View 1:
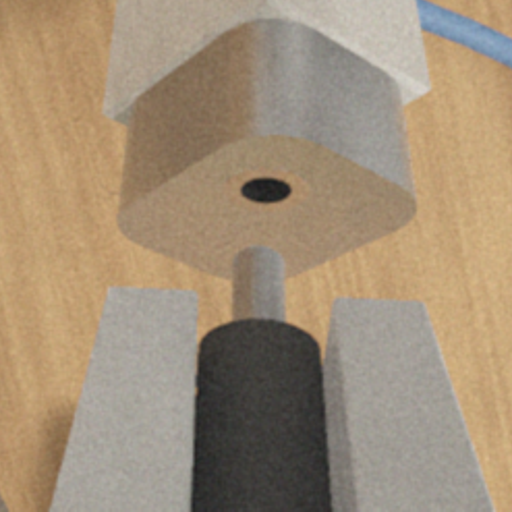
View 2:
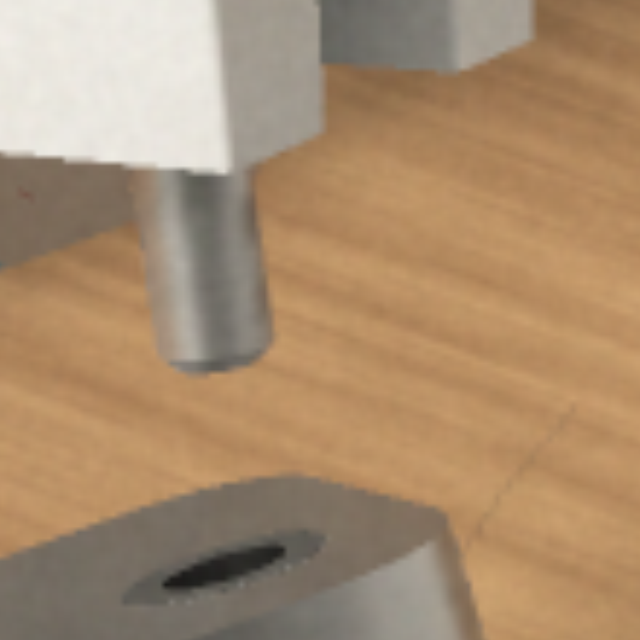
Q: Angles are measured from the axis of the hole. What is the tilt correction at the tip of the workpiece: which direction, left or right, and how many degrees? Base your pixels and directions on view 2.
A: Right, 8.3°

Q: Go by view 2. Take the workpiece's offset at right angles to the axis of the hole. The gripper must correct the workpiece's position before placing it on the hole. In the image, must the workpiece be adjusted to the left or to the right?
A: To the left

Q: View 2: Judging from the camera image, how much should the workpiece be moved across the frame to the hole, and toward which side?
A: 2.5 mm toward the left

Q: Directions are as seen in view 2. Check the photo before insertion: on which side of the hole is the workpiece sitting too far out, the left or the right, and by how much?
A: The right, 2.5 mm

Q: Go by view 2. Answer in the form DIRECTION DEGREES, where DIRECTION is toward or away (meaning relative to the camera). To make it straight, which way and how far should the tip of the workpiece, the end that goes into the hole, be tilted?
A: toward 5.1
